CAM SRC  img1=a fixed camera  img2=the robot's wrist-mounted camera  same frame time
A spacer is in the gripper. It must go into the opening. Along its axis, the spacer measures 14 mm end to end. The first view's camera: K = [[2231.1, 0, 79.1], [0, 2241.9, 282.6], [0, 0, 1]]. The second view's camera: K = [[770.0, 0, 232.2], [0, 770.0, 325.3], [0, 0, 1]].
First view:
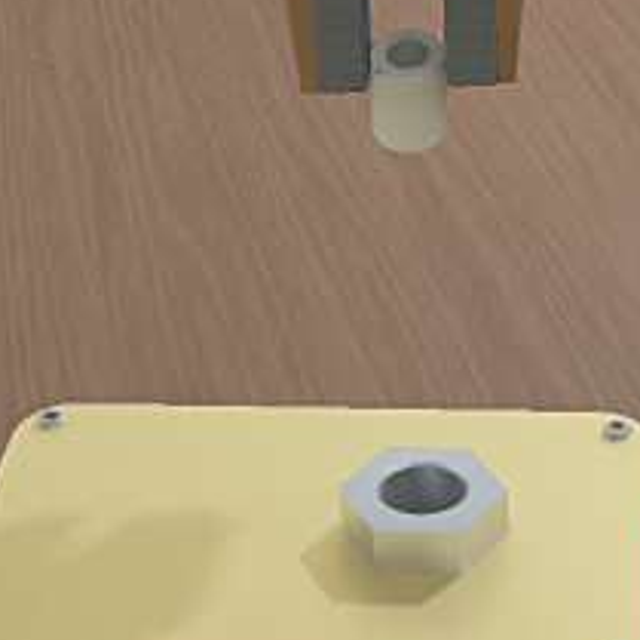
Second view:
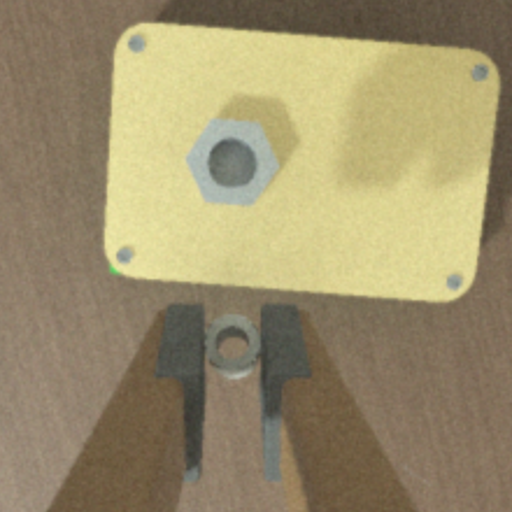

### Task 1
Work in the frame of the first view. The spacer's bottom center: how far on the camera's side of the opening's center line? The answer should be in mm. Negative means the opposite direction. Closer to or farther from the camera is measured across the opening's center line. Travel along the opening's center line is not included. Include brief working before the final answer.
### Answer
Bottom at x=409, y=125, opening at x=422, y=487
Gap along the axis ≈ 36.3 mm
Pushed straight in, it lands at x=421, y=337
Its miss has a component of 149.9 px away from the camera
Scale that way ≈ 3.68 px/mm
Offset = 149.9 / 3.68 = 40.7 mm
=> -40.7
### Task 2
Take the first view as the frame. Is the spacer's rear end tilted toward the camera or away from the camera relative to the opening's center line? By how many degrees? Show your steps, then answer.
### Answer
If it were straight, the spacer would be seen about 64° from end-on
It's seen about 46° from end-on
Its rear end leans 64 - 46 = 18° toward the camera, so its bottom points away from the camera
=> Toward, 18°
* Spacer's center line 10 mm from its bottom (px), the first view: x=408, y=75
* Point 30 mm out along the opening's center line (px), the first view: x=412, y=301
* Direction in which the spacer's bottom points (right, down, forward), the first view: [0.13, 0.67, 0.73]
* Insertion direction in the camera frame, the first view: [0.12, 0.87, 0.48]
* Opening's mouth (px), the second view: x=232, y=162
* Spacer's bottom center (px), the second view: x=234, y=351
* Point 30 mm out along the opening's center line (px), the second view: x=231, y=155
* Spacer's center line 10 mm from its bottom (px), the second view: x=232, y=345
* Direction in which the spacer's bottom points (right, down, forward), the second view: [0.03, 0.16, 0.99]
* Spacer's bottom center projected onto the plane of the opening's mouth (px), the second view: x=233, y=324
